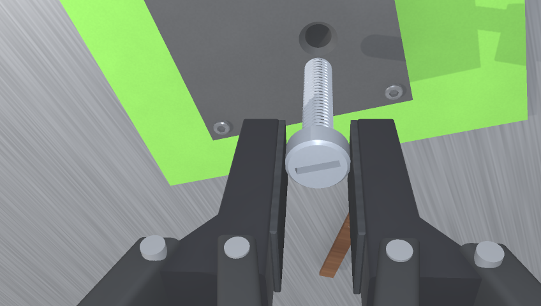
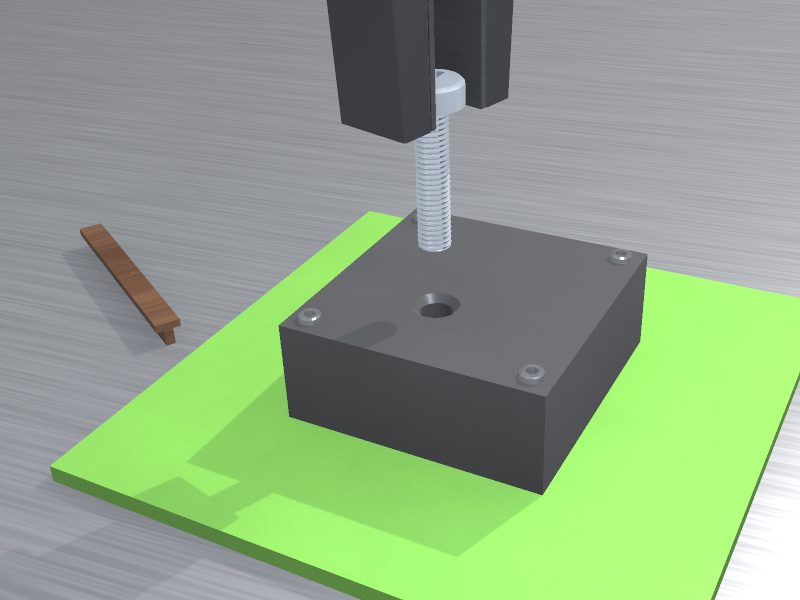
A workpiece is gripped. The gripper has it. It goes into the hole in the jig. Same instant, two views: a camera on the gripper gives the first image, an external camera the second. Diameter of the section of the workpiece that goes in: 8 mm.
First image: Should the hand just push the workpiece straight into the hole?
Yes. It's lined up and straight, so push it straight in.
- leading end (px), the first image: (318, 68)
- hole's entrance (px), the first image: (318, 39)
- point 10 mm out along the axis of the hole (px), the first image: (318, 56)
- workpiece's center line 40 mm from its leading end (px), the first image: (317, 164)
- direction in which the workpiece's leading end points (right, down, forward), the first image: [0.06, -0.66, 0.74]
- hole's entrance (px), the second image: (436, 305)
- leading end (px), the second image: (434, 245)
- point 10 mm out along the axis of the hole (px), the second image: (435, 269)
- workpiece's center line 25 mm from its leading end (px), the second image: (432, 146)
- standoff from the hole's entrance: 16.5 mm
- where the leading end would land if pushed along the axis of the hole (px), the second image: (436, 305)
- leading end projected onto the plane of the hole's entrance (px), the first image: (318, 38)
